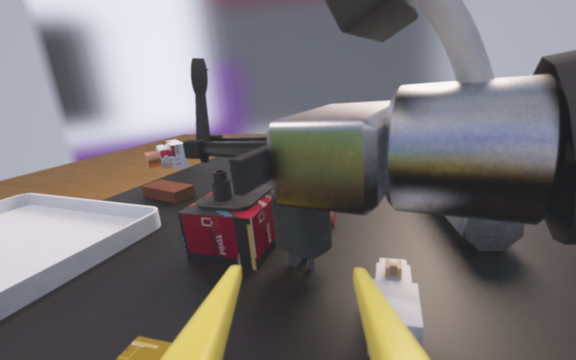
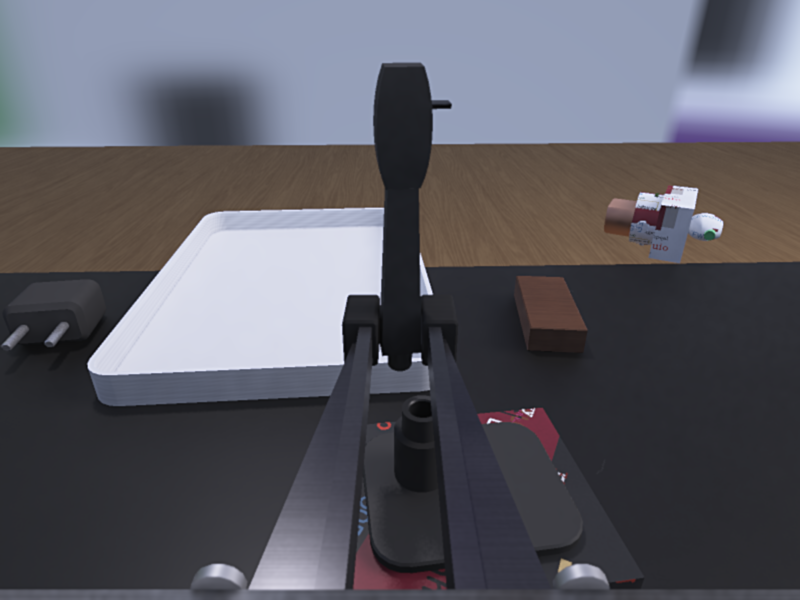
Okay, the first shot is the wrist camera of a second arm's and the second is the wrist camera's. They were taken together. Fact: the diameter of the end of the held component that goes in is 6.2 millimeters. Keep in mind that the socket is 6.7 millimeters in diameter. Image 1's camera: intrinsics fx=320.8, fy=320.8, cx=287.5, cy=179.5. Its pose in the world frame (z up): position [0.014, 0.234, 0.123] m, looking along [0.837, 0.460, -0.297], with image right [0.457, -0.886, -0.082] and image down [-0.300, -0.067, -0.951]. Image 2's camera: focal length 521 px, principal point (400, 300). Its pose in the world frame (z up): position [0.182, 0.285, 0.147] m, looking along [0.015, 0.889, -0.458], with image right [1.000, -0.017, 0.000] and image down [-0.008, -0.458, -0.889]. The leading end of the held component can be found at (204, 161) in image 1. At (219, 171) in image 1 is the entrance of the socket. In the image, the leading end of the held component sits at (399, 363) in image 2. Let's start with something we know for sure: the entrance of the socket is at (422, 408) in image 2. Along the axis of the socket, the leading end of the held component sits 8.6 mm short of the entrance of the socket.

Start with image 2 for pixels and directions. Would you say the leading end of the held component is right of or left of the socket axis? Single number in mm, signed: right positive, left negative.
-5.8

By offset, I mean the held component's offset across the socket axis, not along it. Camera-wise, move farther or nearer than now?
Nearer

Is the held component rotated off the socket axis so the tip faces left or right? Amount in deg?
1° left

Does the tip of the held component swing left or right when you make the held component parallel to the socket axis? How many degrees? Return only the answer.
1° right

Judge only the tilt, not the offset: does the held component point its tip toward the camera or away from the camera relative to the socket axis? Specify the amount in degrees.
7° away

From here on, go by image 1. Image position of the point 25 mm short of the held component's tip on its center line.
(202, 127)

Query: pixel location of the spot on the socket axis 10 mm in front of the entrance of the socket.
(217, 158)

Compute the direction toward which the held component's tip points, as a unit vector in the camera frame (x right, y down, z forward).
[-0.03, 0.94, 0.34]

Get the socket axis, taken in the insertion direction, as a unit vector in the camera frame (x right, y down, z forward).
[0.08, 0.95, 0.30]

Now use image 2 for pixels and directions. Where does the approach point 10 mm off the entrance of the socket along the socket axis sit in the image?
(423, 375)

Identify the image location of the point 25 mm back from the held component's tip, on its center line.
(400, 279)

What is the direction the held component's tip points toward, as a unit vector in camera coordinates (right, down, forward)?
[-0.01, 0.83, 0.56]

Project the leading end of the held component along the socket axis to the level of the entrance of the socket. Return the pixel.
(399, 391)

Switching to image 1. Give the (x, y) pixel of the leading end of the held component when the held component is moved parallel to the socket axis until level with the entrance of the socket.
(206, 173)
